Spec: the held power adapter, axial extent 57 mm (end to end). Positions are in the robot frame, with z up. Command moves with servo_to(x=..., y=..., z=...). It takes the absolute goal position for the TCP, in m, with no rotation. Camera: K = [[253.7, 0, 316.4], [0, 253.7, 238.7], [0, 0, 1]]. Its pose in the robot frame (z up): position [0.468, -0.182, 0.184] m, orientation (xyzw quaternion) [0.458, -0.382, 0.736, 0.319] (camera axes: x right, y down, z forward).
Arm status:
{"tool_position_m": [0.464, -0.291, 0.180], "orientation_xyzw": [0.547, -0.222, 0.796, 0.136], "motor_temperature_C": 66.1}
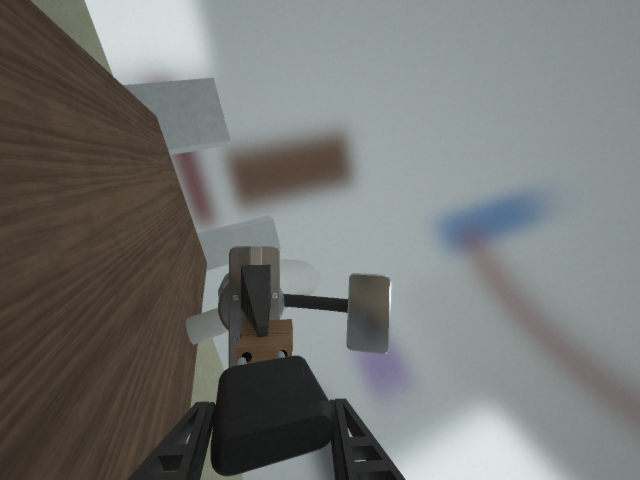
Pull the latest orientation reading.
[0.547, -0.222, 0.796, 0.136]
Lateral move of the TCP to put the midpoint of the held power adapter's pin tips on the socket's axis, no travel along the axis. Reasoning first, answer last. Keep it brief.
Now at [0.464, -0.291, 0.180]
Move by [-0.003, -0.001, 0.000]
x: 0.464 - 0.003 = 0.461
y: -0.291 - 0.001 = -0.292
z: 0.180 + 0.000 = 0.180
=> servo_to(x=0.461, y=-0.292, z=0.180)
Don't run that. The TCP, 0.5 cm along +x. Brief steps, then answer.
Now at [0.464, -0.291, 0.180]
Move by [0.005, 0.000, 0.000]
x: 0.464 + 0.005 = 0.469
y: -0.291 + 0.000 = -0.291
z: 0.180 + 0.000 = 0.180
=> servo_to(x=0.469, y=-0.291, z=0.180)
